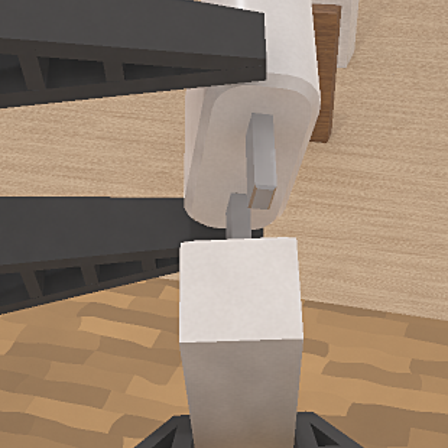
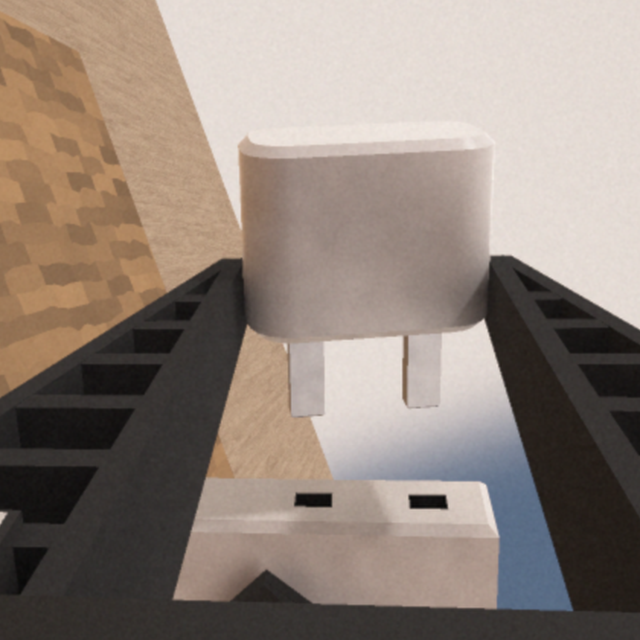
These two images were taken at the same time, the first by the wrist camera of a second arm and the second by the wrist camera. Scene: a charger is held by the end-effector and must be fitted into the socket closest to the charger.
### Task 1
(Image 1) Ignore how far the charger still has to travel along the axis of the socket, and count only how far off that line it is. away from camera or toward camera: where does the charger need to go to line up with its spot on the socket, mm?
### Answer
toward camera, 1.0 mm

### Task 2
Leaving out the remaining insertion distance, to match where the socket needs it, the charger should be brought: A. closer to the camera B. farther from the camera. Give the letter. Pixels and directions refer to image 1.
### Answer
A

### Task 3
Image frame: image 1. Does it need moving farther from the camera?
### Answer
No.

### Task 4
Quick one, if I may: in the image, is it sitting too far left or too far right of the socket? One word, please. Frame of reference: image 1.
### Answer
right

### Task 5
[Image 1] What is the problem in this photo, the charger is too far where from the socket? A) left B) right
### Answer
B
